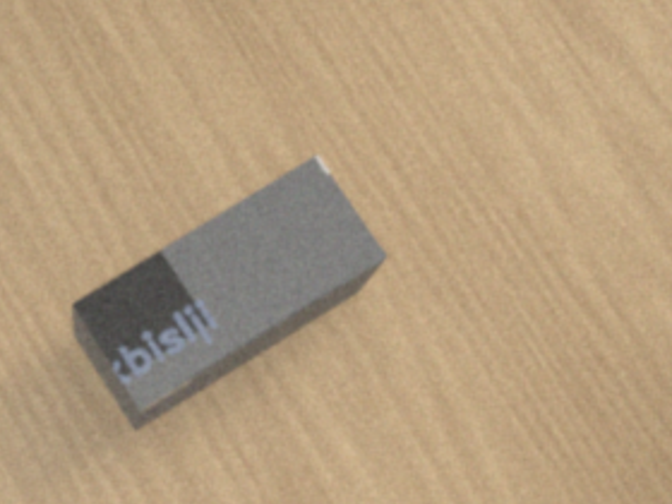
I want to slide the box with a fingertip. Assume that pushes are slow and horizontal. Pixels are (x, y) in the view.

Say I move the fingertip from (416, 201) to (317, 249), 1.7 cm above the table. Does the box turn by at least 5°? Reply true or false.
false
